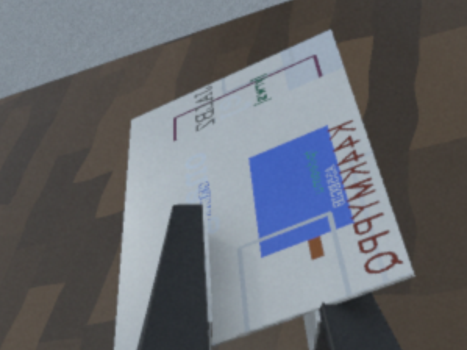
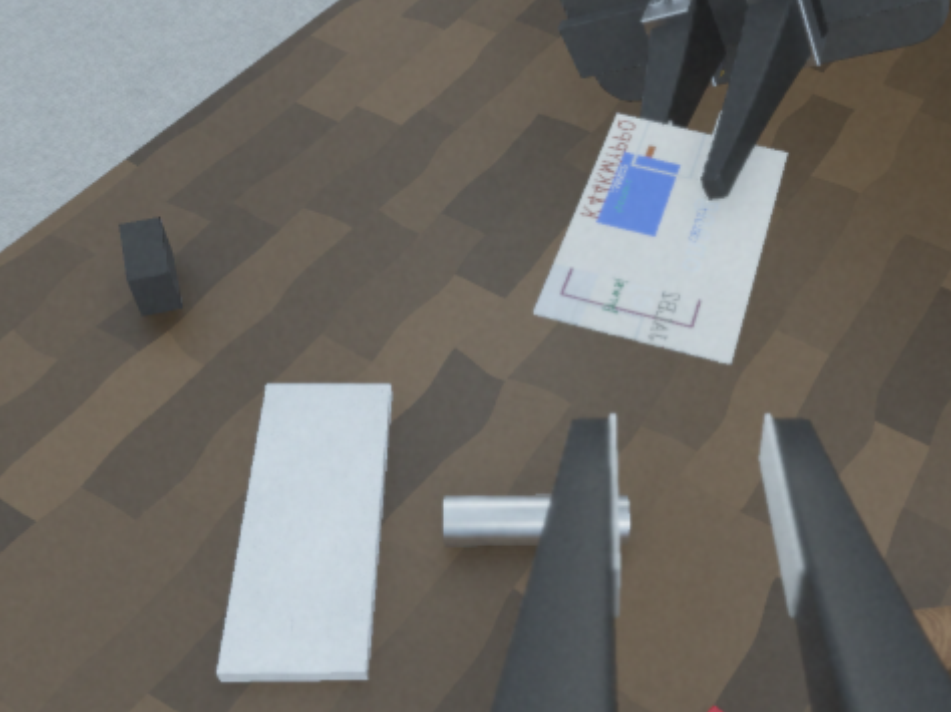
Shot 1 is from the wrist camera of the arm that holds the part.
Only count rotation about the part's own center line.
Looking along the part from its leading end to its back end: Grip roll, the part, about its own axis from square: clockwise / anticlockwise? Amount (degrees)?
clockwise, 27.5°

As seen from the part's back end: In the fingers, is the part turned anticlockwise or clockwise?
anticlockwise

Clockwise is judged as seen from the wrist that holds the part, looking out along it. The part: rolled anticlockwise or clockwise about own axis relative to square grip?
anticlockwise
